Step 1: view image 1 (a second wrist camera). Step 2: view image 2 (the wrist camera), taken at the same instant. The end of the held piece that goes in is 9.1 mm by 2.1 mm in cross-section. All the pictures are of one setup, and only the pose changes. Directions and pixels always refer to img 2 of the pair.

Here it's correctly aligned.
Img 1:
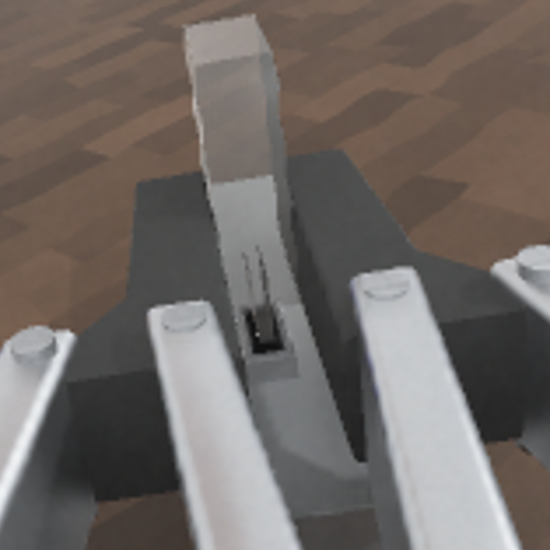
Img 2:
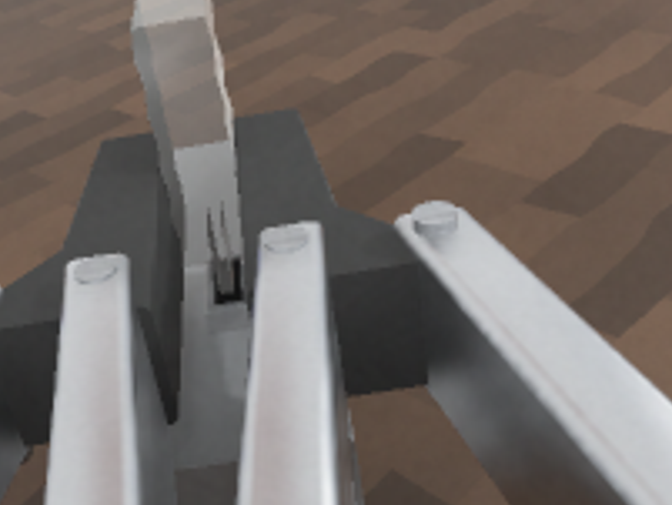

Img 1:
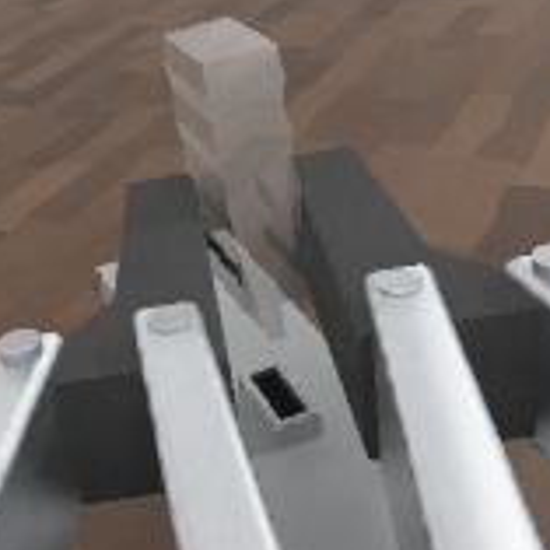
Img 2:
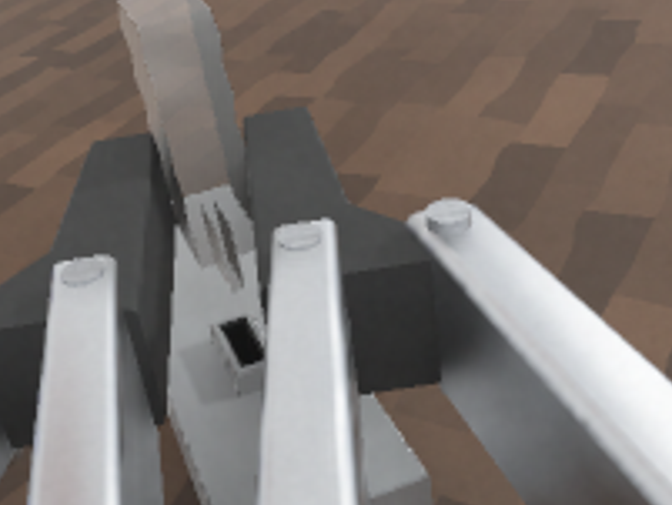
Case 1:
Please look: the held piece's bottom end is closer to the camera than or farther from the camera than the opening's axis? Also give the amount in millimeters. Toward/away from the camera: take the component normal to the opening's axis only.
Farther, 2.9 mm

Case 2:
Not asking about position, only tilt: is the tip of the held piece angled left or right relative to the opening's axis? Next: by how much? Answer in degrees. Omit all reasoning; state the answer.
Right, 2 deg

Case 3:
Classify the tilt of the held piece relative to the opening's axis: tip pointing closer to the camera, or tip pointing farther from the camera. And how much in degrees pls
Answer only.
Closer, 1 deg

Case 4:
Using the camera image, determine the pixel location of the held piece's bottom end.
(229, 276)

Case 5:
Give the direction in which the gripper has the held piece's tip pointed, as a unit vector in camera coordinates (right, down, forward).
[0.20, 0.86, 0.46]

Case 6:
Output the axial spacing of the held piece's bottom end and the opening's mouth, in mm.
9.9 mm

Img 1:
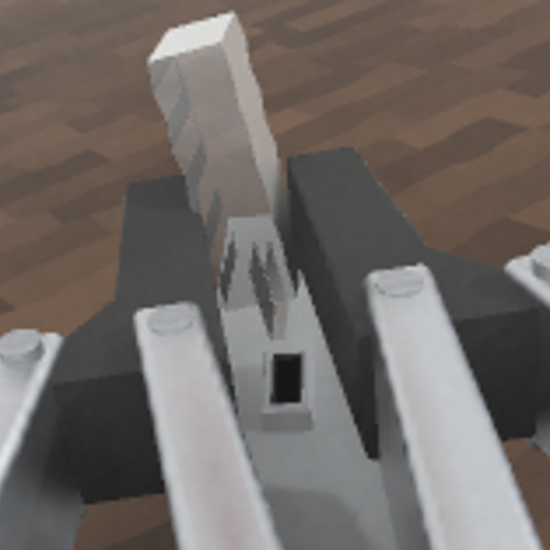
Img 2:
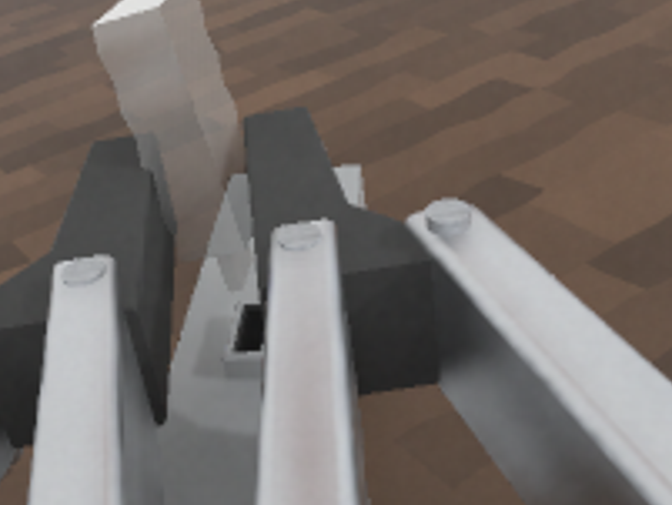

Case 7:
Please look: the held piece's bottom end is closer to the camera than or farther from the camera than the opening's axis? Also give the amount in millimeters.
Farther, 0.2 mm

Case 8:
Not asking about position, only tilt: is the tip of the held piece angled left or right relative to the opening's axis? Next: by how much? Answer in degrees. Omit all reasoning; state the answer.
Right, 8 deg

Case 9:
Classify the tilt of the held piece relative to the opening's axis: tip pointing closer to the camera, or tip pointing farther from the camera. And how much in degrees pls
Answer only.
Closer, 7 deg

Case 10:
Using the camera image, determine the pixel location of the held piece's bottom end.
(241, 275)

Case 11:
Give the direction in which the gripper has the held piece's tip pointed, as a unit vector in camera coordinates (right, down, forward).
[0.31, 0.88, 0.37]

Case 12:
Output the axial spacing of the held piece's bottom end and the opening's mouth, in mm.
9.3 mm

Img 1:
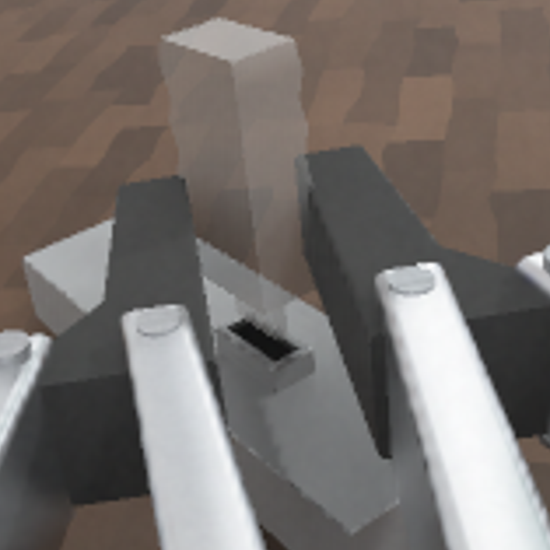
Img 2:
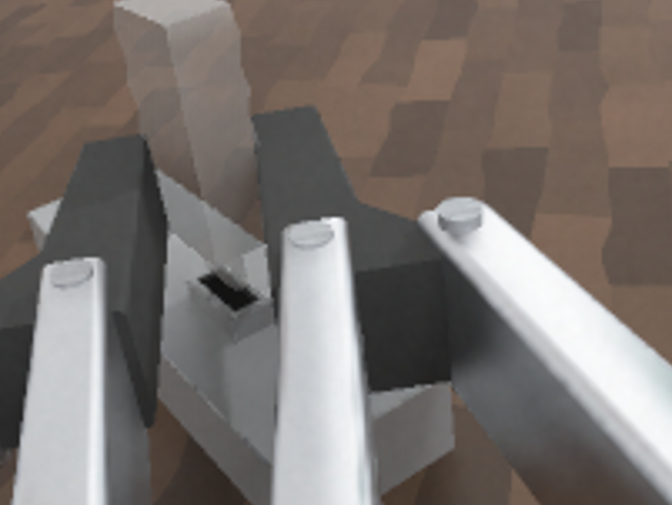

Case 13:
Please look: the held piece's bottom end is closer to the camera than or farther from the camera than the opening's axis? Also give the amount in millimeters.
Closer, 0.3 mm

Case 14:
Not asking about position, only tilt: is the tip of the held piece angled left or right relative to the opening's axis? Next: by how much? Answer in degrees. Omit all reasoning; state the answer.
0 deg

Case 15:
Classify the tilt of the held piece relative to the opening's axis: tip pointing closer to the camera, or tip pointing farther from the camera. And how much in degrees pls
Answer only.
0 deg

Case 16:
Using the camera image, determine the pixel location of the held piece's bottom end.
(226, 276)

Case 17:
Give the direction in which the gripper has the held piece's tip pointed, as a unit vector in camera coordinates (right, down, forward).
[0.16, 0.86, 0.48]

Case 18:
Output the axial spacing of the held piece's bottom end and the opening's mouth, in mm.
2.5 mm

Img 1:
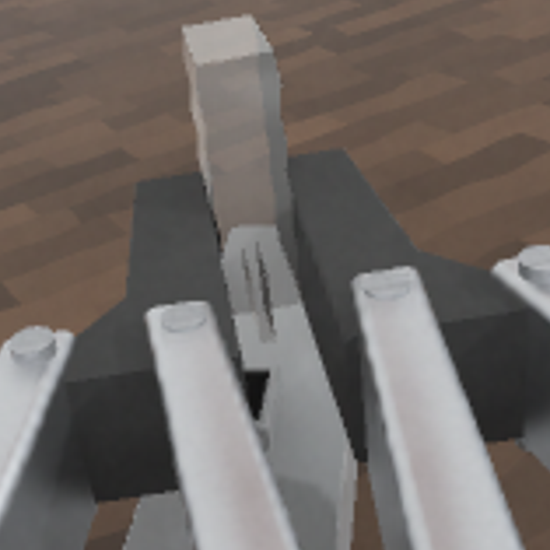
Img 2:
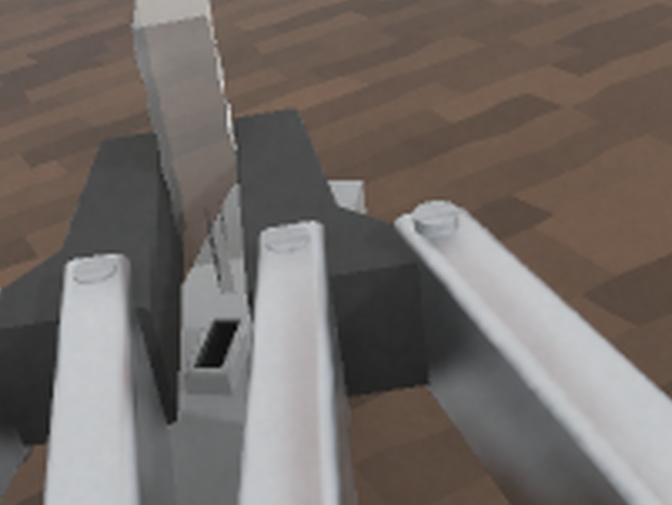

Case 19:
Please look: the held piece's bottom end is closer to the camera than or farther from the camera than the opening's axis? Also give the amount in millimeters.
Farther, 1.8 mm

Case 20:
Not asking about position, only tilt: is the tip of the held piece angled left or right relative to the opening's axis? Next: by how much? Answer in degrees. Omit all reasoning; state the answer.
0 deg

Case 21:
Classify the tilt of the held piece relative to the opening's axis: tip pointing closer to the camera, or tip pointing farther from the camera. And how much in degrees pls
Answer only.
0 deg

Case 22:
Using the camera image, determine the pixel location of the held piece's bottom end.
(226, 276)

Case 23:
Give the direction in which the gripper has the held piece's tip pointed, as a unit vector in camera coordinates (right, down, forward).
[0.16, 0.86, 0.48]

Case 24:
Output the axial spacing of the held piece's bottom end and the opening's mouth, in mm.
10.1 mm
